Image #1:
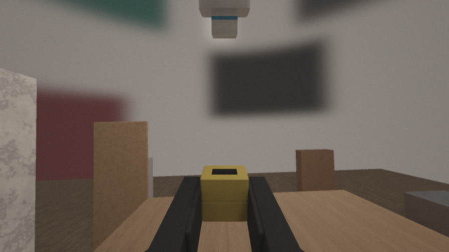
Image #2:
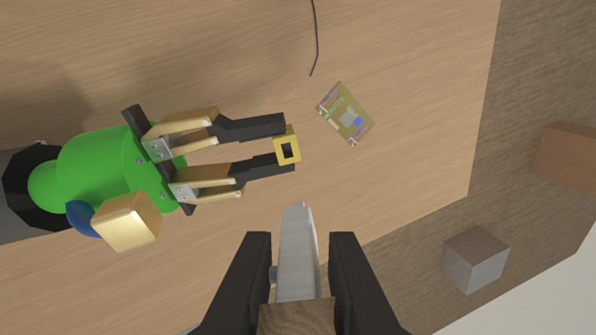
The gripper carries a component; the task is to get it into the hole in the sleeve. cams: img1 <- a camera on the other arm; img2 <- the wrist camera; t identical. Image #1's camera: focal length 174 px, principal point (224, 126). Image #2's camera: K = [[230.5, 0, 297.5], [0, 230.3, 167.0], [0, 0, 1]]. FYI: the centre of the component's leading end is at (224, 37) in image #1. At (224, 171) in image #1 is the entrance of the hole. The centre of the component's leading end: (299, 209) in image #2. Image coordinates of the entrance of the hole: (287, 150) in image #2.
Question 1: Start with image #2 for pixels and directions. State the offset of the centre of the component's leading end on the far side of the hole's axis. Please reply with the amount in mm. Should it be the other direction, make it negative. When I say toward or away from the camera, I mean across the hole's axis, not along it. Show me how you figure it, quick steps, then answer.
Image #2: tip at (299, 209), hole at (287, 150)
Image #1: tip at (224, 37), hole at (224, 171)
Let g be the gap along the axis, d the offset away from image #2's camera, and s the offset to the right in image #2
s ≈ 0.0 mm
In image #2 it looks 31.0 mm out along the axis: 0.46 g + 0.89 d = 31.0
In image #1 it looks 61.8 mm out along the axis: 0.92 g - 0.02 d + 0.4 s = 61.8
Solving: g = 67.2 mm, d = 0.1 mm
So: 0.1

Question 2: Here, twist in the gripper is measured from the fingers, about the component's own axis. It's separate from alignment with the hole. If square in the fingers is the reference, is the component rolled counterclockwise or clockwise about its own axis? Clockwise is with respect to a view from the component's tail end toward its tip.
counterclockwise

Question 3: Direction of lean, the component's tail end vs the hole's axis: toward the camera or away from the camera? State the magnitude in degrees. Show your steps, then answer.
Tip at (299, 209)
50 mm back along its center line: (300, 314)
If it were straight, that would be at (321, 310)
The difference has a component of 0.4 px away from the camera
At about 1.56 px/mm, that's 0.4 / 1.56 = 0.3 mm
Its tail end leans asin(0.3 / 50) = 0° that way
So: 0 degrees

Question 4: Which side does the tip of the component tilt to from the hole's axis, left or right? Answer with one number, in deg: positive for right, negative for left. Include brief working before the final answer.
Tip at (299, 209)
50 mm back along its center line: (300, 314)
If it were straight, that would be at (321, 310)
The difference has a component of 20.5 px left
At about 3.02 px/mm, that's 20.5 / 3.02 = 6.8 mm
Its tail end leans asin(6.8 / 50) = 8° that way, so its tip points right
So: 8

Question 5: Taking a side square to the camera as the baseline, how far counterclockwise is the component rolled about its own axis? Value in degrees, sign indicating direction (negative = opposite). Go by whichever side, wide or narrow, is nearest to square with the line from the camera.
11
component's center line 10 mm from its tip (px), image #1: (224, 13)
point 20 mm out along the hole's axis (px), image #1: (224, 135)
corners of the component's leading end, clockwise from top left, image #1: (212, 36), (236, 36), (235, 38), (213, 38)
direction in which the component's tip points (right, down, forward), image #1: [0.00, 0.96, 0.29]
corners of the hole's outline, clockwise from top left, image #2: (280, 144), (290, 141), (293, 157), (284, 159)
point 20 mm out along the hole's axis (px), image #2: (290, 163)
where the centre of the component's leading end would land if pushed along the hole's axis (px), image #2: (287, 150)
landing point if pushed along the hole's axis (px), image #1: (224, 171)
